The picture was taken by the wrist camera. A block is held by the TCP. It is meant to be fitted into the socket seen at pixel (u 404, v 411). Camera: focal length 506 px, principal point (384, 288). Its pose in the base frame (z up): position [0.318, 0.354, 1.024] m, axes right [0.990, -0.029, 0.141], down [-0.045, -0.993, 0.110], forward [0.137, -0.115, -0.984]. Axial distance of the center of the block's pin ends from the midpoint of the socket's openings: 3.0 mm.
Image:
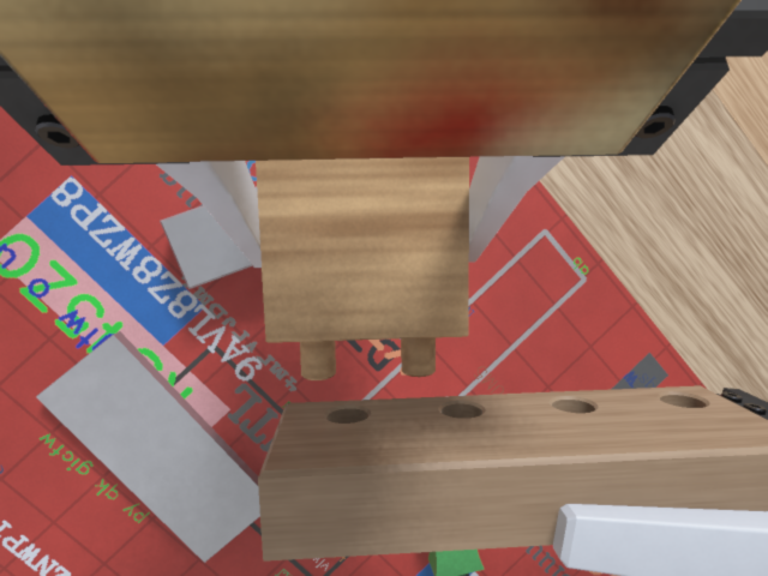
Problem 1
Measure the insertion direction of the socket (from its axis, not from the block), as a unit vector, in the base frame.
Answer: [0.00, -1.00, -0.04]

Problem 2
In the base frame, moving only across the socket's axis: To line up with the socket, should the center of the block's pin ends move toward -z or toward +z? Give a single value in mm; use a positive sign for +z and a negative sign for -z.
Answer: 17.8

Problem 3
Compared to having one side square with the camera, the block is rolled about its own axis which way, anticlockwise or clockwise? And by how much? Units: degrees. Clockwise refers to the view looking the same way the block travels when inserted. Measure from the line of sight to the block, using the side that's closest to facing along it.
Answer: 0.0°

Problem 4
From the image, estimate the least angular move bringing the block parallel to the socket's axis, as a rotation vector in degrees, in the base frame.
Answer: [0, 0, 0]

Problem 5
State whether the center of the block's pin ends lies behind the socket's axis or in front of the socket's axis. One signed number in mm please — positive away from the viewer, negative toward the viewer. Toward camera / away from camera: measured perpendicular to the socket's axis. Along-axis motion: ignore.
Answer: 16.8
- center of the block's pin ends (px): (368, 374)
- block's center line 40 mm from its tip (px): (364, 209)
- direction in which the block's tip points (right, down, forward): [0.02, 0.99, 0.15]
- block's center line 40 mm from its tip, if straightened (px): (363, 209)
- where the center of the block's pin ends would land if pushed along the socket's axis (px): (369, 385)
